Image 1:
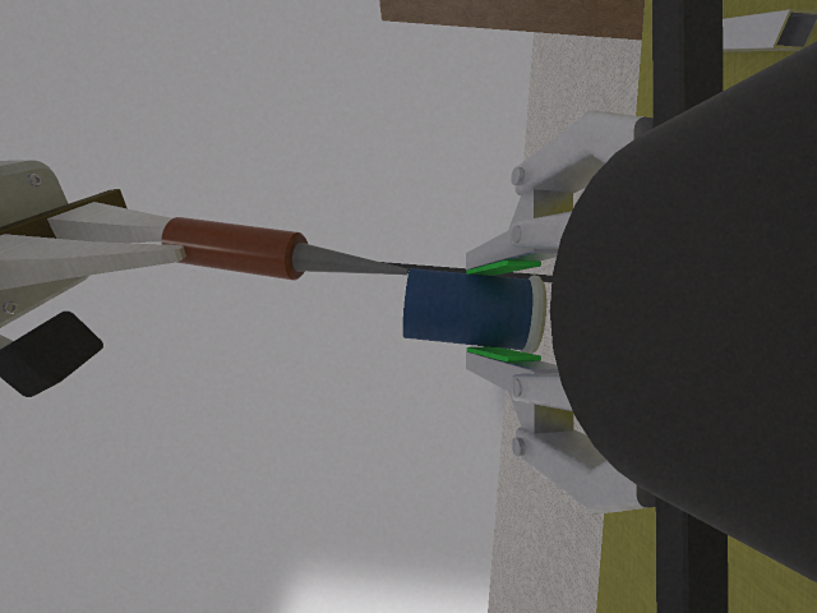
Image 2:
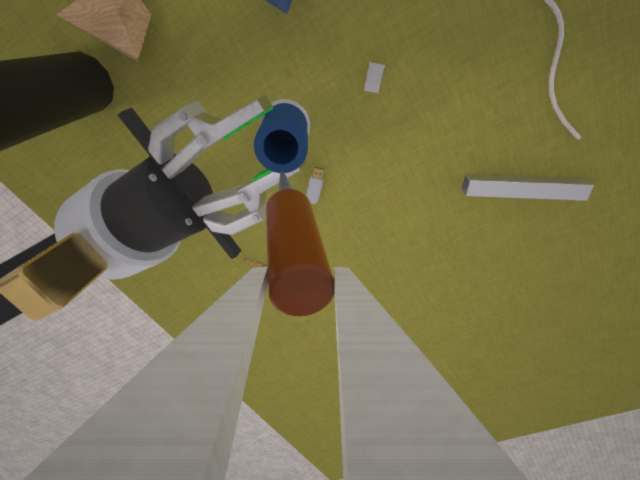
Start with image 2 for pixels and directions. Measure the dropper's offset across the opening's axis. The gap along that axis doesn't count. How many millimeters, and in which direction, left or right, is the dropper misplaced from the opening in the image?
3.0 mm, right
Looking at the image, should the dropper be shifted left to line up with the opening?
Yes
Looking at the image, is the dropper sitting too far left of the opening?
No
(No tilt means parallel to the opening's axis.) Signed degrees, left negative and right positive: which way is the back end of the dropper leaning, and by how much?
+6°
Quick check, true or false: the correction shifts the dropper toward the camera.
True
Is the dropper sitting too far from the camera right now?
Yes
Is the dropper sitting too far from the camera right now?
Yes
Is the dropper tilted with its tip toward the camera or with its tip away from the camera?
It's tilted 2° with its tip away from the camera.
